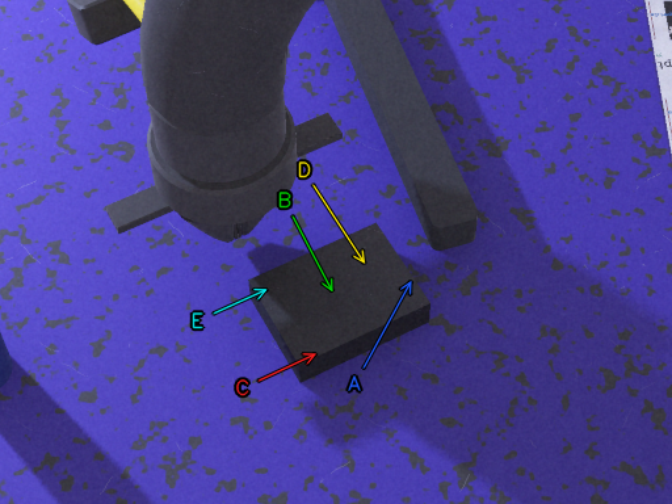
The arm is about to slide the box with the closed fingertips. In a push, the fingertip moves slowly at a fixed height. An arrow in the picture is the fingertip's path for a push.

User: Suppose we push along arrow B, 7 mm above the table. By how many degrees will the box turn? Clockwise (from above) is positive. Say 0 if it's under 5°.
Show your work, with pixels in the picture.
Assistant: The push goes from (292, 216) to (331, 290).
In the picture, it goes mostly down.
The center of mass is at (339, 301).
The push's line passes through the center of mass.
Pushing down, through the center of mass, slides it with almost no turn.
Answer: 0
